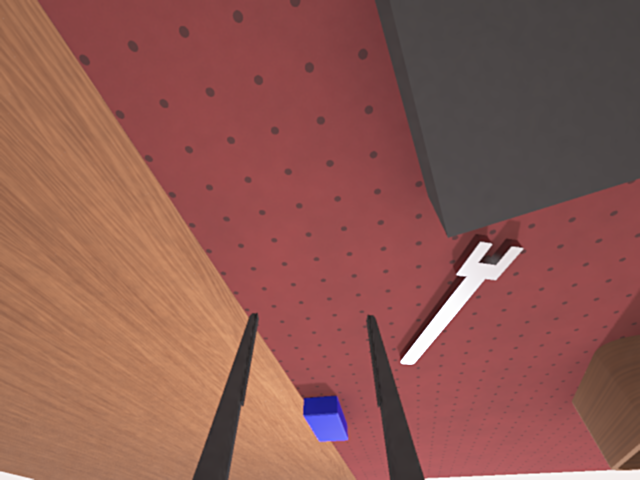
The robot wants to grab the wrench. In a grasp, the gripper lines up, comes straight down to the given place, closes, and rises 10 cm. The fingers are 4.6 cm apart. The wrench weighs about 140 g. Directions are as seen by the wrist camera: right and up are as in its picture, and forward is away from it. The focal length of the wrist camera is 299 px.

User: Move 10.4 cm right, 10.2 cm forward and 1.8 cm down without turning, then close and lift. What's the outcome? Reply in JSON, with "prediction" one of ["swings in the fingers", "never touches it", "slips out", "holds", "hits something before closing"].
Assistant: {"prediction": "holds"}

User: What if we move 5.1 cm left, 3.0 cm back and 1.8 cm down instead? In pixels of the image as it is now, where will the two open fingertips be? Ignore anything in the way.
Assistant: [83, 393] and [226, 394]
